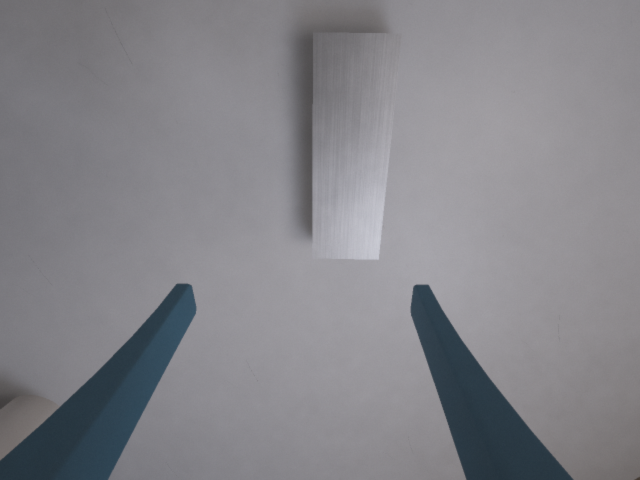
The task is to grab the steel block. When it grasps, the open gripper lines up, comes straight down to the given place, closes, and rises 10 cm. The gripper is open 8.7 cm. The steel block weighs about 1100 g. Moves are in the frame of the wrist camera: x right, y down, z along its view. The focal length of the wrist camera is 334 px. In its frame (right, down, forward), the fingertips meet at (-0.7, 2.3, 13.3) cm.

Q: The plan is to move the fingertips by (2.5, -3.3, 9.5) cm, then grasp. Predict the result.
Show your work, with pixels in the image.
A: Open fingertips: (283, 225) and (410, 225)
Their height above the table: 0.9 cm
Way in: clear.
The fingers overlap it by 1.7 cm from their tips.
Width at the pads: 4.3 cm
Once gripped, the pads press on it head-on.
Weight: about 1100 g
Center of mass: (349, 157), 4.7 cm horizontally from the middle of where it's gripped
That's more twist than the pads can resist.
Answer: It swings in the fingers, since they grip too far from its center of mass.

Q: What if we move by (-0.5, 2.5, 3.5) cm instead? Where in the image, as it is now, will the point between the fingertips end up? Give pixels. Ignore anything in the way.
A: (296, 335)

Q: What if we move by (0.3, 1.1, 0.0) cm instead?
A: (309, 324)
